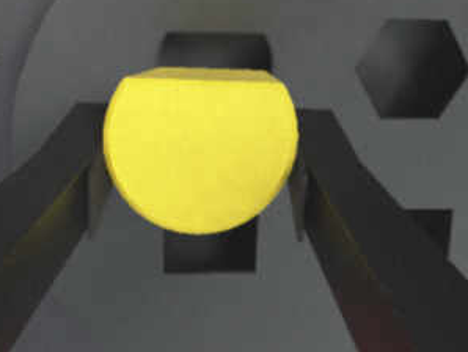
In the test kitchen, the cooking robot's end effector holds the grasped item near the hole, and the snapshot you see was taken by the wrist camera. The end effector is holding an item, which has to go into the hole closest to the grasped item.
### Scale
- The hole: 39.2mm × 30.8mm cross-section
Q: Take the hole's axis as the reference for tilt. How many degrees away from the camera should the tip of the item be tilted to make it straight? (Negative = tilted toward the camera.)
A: -15°

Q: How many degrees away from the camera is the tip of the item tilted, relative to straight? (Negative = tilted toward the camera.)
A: 15°

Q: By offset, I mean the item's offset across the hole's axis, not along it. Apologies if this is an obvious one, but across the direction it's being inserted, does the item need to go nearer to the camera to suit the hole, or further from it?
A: nearer

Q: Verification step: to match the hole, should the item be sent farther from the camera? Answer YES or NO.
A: NO
